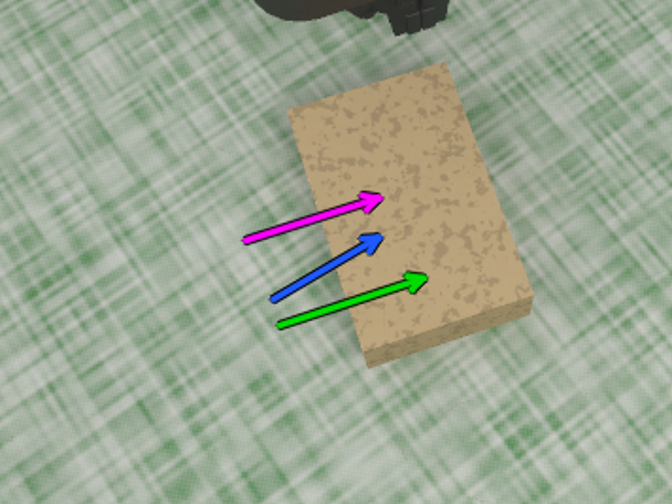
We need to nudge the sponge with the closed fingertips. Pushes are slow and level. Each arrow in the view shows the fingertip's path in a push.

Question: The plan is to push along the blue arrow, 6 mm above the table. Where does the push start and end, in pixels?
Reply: From (273, 299) to (378, 237)

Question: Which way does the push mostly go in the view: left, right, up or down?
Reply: right

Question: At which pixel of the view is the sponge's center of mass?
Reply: (407, 212)

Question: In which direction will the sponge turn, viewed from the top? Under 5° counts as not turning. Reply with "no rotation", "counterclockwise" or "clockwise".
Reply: no rotation
